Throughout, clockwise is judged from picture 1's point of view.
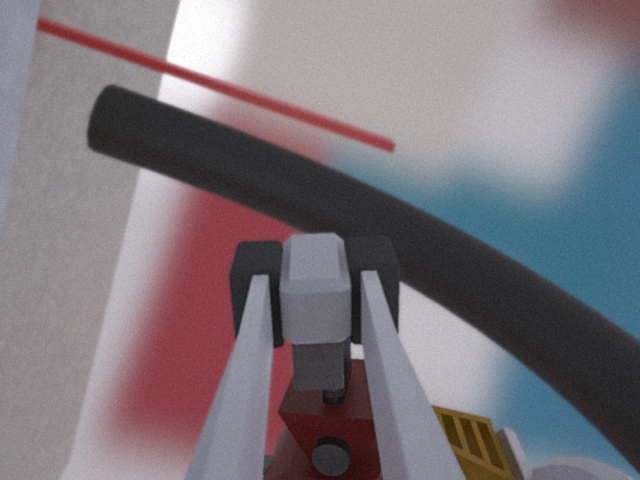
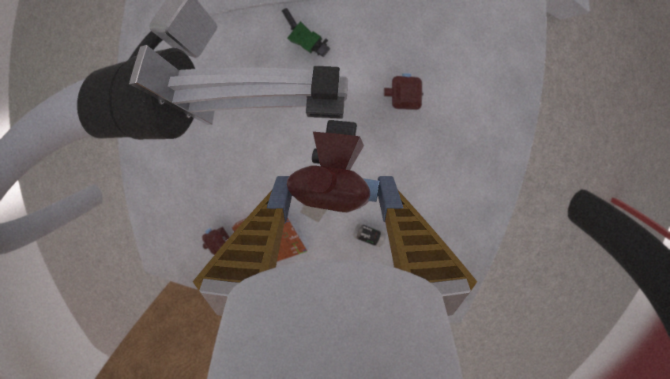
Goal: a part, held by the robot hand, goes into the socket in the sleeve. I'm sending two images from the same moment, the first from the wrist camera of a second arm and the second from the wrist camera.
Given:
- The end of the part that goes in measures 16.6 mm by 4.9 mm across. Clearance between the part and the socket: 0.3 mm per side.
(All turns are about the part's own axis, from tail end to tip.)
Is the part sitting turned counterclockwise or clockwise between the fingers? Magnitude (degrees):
clockwise, 12 degrees
